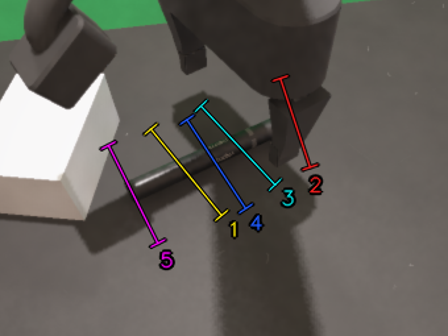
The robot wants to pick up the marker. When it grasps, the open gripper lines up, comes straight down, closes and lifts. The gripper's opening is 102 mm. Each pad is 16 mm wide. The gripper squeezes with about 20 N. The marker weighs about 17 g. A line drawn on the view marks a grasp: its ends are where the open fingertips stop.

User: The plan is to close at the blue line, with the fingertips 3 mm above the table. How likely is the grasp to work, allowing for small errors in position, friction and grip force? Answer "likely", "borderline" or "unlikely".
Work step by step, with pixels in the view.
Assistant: Open fingertips: (186, 119) and (245, 208)
Way in: clear.
The fingers overlap it by 14 mm from their tips.
Width at the pads: 16 mm
Once gripped, the pads press on it head-on.
Weight: about 17 g
Center of mass: (212, 155), 1 mm horizontally from the middle of where it's gripped
The pads can hold that.
Answer: likely
